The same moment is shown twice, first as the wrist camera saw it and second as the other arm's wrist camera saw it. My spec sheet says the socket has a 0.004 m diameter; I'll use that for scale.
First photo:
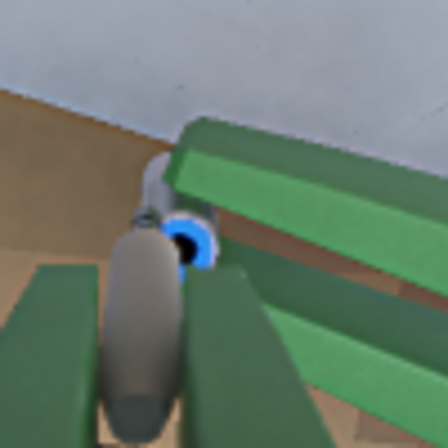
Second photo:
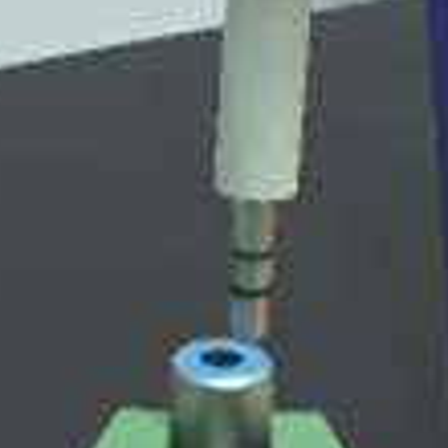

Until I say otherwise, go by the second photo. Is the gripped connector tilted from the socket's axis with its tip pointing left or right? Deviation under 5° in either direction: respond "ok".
ok
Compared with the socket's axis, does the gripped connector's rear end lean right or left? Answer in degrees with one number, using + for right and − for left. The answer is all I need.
1
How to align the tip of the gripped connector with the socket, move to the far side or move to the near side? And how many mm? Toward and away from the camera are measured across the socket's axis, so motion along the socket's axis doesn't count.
Near side, 5 mm
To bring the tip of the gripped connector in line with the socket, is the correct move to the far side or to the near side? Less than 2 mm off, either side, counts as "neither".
Near side
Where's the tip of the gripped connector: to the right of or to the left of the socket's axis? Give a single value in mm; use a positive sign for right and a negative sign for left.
2
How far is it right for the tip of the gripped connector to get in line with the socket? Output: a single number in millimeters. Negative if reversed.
-2
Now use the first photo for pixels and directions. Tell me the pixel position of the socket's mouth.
(180, 250)
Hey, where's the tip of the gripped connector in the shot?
(147, 220)
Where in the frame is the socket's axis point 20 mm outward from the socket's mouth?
(184, 319)
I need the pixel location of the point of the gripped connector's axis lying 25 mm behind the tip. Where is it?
(142, 298)
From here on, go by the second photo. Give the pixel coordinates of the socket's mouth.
(221, 359)
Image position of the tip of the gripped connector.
(246, 335)
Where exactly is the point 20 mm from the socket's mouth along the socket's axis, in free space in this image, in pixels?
(227, 139)
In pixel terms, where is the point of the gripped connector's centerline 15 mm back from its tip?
(256, 176)
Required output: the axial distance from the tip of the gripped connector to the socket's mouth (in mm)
0 mm
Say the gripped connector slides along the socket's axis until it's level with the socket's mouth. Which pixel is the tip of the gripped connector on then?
(246, 337)
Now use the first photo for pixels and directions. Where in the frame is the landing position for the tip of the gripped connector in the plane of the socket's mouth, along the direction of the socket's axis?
(147, 219)
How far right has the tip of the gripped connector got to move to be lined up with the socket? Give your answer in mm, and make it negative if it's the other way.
4
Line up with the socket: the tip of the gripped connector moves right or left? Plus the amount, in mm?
Right, 4 mm
